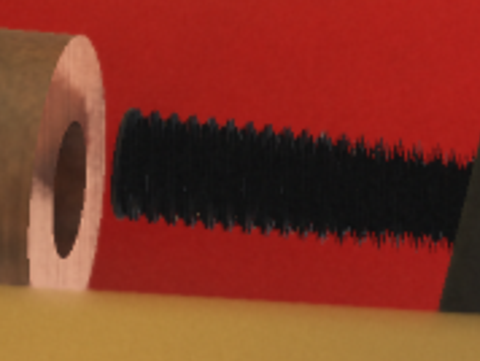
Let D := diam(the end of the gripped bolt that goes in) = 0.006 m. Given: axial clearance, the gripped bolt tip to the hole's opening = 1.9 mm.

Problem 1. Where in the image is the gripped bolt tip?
(122, 163)
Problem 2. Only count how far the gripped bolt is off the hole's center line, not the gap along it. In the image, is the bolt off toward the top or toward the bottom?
Top
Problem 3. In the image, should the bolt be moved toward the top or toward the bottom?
Bottom
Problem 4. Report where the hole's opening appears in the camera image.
(69, 189)
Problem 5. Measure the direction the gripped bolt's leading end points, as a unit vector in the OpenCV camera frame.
[-0.99, -0.11, -0.07]
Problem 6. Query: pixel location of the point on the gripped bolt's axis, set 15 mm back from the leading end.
(415, 197)
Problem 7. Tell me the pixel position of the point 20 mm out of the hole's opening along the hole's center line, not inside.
(470, 224)
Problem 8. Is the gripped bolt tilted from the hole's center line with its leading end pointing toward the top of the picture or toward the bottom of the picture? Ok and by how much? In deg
Up, 2°
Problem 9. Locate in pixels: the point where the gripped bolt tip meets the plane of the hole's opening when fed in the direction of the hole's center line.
(84, 159)
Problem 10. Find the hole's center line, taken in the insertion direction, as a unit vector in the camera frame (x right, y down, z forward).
[-1.00, -0.09, -0.04]
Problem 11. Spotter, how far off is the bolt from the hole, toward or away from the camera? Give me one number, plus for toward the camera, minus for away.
-3 mm
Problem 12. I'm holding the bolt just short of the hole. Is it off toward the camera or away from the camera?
It's off away from the camera.
